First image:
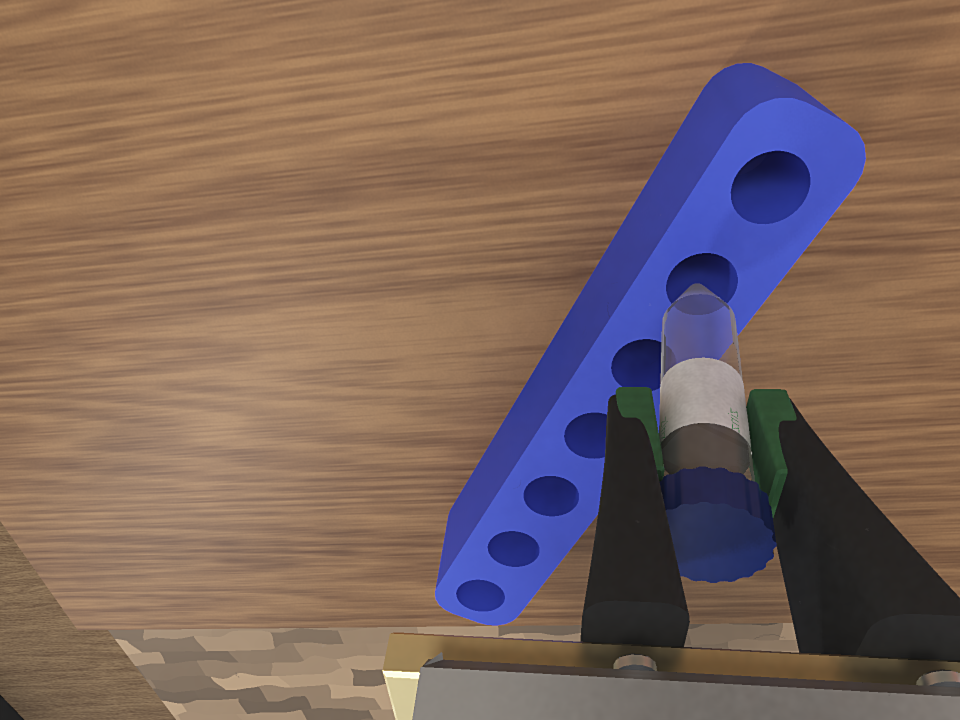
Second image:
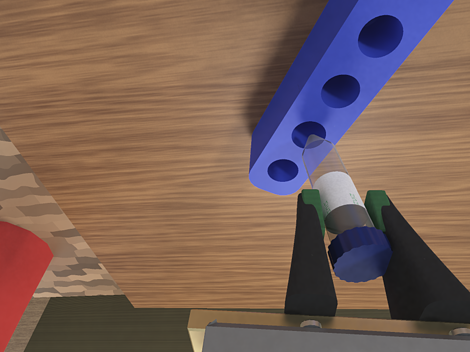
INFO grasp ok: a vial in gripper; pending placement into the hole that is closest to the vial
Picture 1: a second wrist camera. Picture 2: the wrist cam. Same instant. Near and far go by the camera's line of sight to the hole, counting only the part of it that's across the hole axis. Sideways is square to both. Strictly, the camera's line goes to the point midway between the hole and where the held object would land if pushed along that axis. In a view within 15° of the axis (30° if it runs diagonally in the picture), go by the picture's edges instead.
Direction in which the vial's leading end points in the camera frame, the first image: [0.21, -0.61, 0.77]
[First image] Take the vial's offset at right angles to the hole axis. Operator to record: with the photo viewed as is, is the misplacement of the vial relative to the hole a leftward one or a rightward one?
Leftward
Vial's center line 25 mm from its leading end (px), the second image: (325, 169)
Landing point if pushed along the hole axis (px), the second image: (311, 135)
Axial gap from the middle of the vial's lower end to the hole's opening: 2 mm
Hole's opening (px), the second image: (308, 135)
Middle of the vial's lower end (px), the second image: (312, 137)
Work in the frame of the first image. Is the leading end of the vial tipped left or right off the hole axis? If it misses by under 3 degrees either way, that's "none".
Right
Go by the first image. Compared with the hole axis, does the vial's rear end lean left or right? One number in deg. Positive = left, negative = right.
9
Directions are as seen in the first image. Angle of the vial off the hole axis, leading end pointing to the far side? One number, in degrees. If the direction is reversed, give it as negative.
-1
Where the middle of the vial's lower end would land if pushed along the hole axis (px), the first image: (695, 286)
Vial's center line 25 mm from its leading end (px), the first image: (699, 353)
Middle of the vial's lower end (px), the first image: (696, 290)
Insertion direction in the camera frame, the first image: [0.09, -0.55, 0.83]
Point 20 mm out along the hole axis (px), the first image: (717, 327)
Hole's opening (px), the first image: (701, 284)
